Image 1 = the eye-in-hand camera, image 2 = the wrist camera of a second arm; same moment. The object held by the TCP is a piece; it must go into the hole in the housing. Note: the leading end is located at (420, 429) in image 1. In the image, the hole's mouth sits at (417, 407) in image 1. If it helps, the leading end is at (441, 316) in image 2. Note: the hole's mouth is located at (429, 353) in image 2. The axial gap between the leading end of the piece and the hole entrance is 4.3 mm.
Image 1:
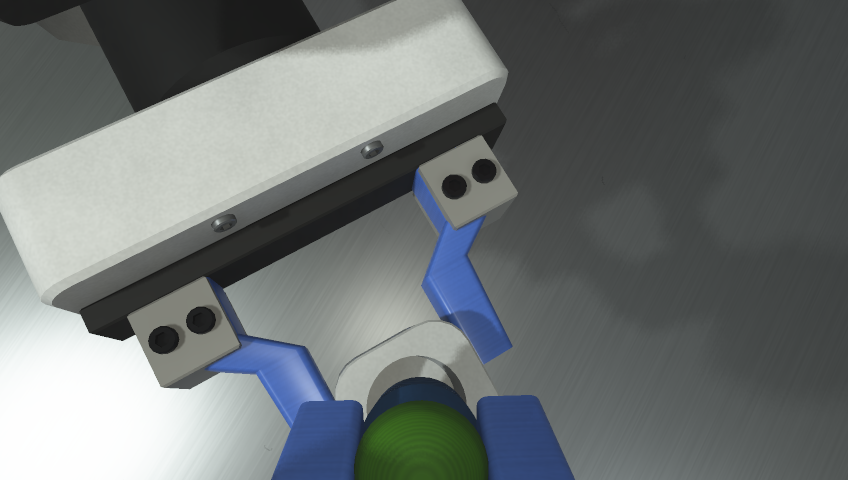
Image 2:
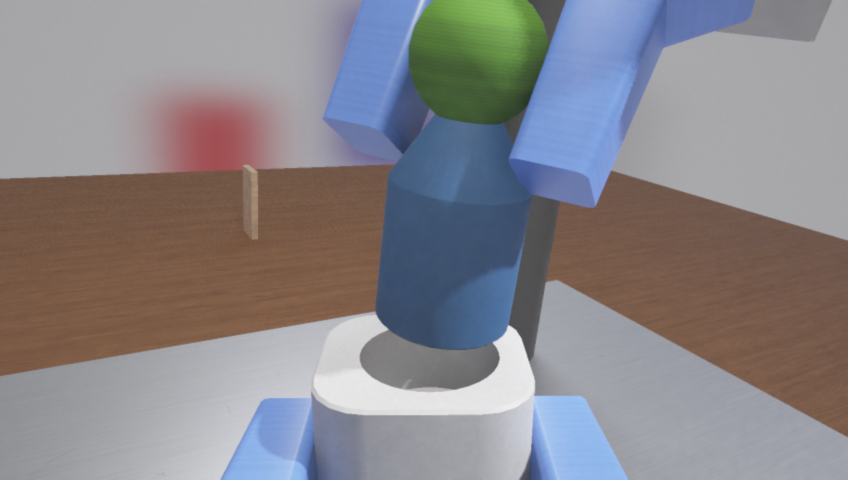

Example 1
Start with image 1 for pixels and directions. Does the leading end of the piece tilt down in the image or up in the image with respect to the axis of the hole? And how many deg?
up, 1°

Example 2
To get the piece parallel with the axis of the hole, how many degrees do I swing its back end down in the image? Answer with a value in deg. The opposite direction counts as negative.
-1

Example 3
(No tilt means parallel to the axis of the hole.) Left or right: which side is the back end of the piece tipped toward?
Left

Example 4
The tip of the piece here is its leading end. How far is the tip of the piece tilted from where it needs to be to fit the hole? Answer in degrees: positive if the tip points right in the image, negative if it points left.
+7°

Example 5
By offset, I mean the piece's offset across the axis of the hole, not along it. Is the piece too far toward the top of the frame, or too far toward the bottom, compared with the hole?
Too far toward the bottom

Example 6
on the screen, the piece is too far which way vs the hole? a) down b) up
a

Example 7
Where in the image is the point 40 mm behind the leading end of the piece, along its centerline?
(421, 474)

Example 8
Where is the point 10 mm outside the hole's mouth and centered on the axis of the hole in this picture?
(424, 411)

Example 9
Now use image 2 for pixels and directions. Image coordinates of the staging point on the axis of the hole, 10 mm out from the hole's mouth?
(429, 289)

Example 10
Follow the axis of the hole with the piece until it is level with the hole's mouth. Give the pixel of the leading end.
(441, 343)

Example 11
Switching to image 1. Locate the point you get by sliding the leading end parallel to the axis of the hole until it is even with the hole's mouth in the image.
(417, 426)

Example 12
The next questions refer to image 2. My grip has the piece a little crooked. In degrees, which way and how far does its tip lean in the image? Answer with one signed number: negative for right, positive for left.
7°

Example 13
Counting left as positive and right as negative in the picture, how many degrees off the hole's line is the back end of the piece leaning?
-7°
